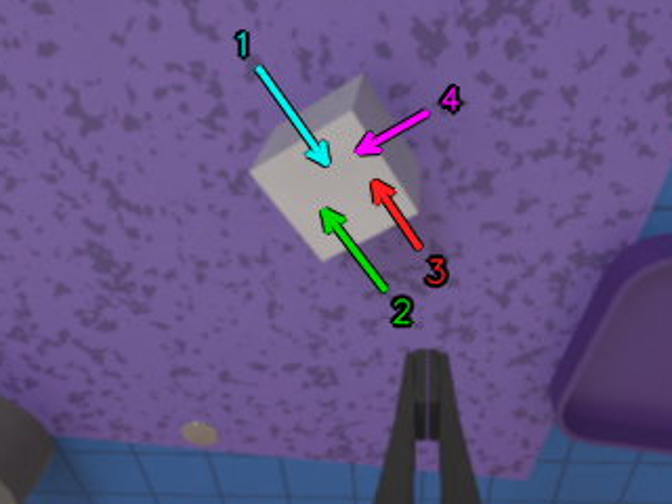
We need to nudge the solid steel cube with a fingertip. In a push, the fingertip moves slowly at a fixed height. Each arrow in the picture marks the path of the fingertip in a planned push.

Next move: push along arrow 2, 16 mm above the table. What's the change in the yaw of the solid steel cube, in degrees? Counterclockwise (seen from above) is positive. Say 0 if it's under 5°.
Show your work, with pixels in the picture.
The push goes from (384, 289) to (325, 212).
In the picture, it goes mostly up.
The center of mass is at (343, 167). Projected to the push's height, it's at (345, 159).
The push's line passes left of the center of mass.
Pushing up, left of the center of mass, turns it clockwise.
Answer: -16
